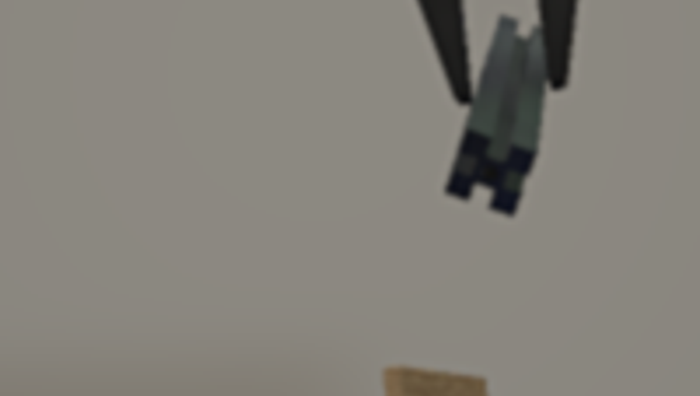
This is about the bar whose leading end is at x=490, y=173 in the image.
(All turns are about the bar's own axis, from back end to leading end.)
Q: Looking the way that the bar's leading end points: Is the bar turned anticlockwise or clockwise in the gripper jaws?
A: Anticlockwise
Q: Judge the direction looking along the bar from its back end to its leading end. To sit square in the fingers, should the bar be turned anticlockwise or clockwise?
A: Clockwise
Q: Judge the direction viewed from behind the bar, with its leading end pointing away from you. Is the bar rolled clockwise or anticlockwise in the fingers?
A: Anticlockwise
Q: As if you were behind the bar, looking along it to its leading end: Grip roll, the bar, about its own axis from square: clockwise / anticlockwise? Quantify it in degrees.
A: Anticlockwise, 29.9°
